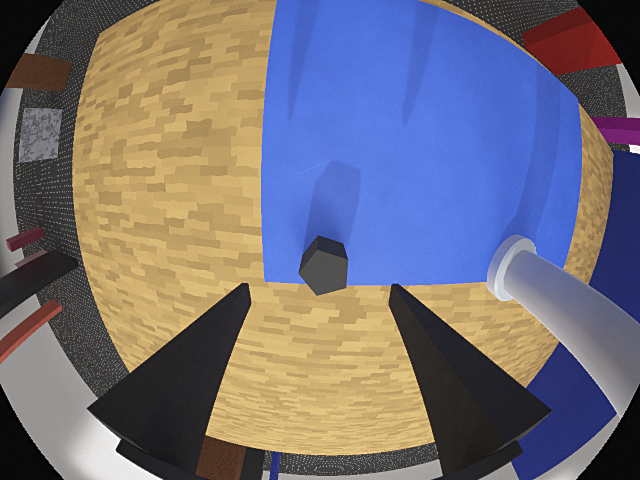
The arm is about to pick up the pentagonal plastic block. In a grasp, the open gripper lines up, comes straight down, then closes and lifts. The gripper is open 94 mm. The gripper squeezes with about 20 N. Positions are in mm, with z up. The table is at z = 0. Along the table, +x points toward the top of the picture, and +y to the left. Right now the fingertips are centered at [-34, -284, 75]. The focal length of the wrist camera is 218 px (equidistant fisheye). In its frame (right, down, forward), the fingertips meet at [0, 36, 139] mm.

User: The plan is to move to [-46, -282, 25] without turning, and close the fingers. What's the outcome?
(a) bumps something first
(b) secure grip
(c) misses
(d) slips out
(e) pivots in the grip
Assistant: b

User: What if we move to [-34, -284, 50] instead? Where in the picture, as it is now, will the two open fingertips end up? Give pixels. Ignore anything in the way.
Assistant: [259, 276] and [381, 277]

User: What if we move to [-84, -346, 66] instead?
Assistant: [338, 340] and [441, 330]

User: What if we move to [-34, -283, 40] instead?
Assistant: [260, 271] and [376, 271]

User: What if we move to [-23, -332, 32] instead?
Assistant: [321, 255] and [427, 254]

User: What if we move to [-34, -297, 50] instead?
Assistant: [276, 276] and [397, 276]

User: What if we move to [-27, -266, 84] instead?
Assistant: [218, 288] and [367, 292]

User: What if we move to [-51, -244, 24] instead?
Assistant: [228, 278] and [328, 281]
